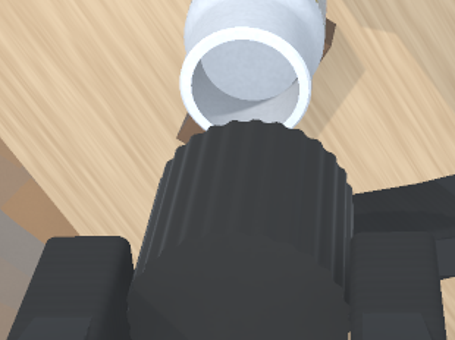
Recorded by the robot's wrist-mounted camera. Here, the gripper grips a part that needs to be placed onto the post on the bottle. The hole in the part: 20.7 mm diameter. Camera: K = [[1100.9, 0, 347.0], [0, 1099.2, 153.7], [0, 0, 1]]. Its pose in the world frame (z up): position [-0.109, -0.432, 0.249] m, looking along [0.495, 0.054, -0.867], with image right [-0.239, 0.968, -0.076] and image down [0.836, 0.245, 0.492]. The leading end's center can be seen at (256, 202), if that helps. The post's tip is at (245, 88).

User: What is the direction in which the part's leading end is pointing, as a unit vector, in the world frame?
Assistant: [-0.04, -0.07, -1.00]

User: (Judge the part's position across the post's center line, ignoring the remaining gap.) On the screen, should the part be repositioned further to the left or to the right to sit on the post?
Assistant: It should be repositioned further to the left.

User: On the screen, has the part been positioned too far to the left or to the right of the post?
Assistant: It has been positioned too far to the right.

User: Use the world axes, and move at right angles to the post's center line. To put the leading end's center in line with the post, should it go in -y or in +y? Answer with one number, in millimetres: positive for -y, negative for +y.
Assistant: 3.8

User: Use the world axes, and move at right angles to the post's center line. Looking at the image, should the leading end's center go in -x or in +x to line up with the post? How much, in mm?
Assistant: +x, 0.9 mm

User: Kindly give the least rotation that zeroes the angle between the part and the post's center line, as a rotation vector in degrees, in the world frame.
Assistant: [0, -2, 0]

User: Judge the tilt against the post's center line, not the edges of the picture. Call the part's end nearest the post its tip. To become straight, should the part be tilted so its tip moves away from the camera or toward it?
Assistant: It should be tilted so its tip moves away from the camera.

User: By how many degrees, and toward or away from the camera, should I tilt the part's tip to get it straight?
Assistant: 2 degrees, away from the camera.

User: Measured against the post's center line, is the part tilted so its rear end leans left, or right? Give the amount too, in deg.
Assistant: 0°

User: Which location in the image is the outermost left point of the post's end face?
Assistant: (182, 78)

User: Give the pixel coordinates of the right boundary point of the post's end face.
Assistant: (307, 98)

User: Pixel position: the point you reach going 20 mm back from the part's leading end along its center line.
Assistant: (241, 305)

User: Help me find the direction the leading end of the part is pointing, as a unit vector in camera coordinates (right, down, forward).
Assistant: [0.01, -0.54, 0.84]

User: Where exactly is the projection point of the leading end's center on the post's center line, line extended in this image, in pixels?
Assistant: (225, 202)

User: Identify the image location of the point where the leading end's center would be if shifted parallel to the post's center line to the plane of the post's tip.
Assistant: (271, 89)

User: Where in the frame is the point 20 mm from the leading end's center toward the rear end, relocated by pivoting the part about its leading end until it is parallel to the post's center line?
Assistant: (242, 300)
